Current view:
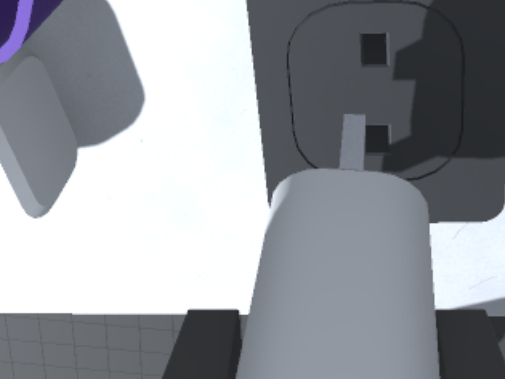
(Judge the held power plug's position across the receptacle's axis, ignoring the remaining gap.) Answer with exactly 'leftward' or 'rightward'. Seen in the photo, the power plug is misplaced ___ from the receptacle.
leftward
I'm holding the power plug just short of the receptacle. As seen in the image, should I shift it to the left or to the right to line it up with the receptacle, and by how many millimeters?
To the right, 4.6 mm
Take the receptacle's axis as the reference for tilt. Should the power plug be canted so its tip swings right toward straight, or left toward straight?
Left
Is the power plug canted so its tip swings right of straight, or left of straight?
Right
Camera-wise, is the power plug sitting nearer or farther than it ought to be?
farther
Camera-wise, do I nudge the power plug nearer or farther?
nearer
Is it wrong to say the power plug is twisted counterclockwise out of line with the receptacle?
Yes
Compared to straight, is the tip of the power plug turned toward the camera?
Yes
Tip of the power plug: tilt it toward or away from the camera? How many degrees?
Away, 4°
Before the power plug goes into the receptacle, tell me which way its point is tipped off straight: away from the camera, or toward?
Toward
